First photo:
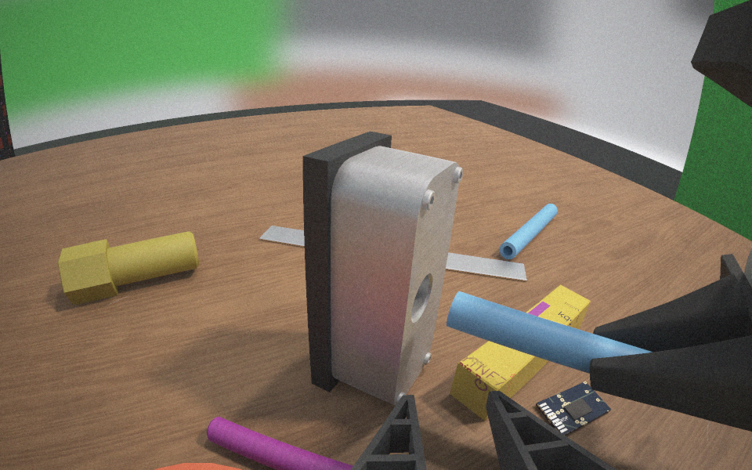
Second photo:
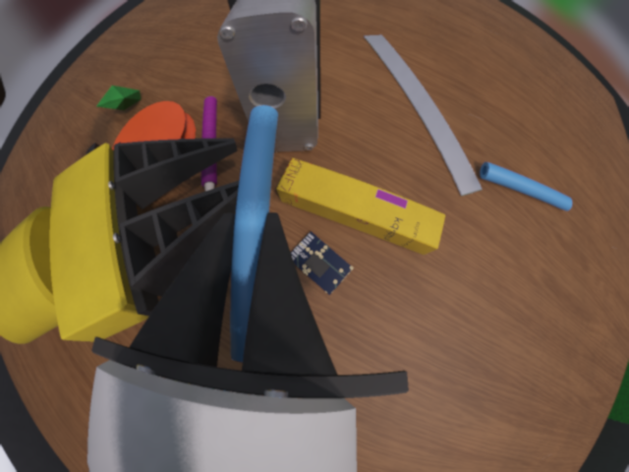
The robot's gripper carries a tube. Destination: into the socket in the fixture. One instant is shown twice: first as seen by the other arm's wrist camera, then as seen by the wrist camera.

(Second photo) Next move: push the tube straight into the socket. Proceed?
Yes. It's lined up and straight, so push it straight in.
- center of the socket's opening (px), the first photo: (422, 298)
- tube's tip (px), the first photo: (453, 308)
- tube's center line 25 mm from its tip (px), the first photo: (522, 331)
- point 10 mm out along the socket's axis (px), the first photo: (448, 307)
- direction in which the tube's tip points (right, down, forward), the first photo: [-0.88, -0.27, 0.40]
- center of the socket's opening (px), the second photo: (267, 97)
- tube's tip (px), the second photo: (264, 114)
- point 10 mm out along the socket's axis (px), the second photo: (264, 111)
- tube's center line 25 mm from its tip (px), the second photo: (257, 159)
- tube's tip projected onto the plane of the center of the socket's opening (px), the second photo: (267, 97)
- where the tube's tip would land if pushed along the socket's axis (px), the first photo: (422, 298)

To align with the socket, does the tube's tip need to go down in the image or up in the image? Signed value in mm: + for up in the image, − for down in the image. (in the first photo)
0.0
